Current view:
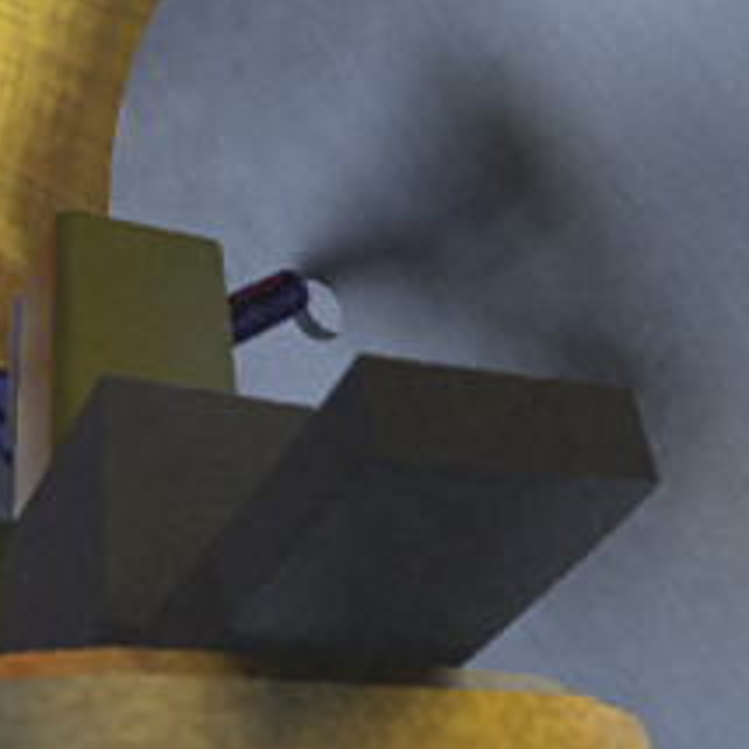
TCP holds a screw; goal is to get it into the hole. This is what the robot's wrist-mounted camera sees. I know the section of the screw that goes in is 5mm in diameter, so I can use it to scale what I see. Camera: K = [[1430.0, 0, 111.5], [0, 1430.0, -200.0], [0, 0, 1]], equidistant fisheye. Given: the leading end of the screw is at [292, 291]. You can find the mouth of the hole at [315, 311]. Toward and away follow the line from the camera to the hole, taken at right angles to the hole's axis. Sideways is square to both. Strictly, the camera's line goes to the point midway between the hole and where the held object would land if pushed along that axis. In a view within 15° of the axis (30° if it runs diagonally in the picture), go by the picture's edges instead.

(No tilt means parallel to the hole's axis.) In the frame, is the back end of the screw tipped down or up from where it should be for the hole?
up
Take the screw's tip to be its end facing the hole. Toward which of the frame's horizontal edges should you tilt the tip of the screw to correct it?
Toward the top edge
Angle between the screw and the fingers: 53°
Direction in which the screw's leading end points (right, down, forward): [0.75, -0.09, 0.66]
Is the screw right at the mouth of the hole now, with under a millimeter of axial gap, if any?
Yes
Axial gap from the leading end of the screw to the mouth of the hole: 0 mm
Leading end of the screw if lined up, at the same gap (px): [313, 312]
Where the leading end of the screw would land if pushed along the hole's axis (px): [293, 290]
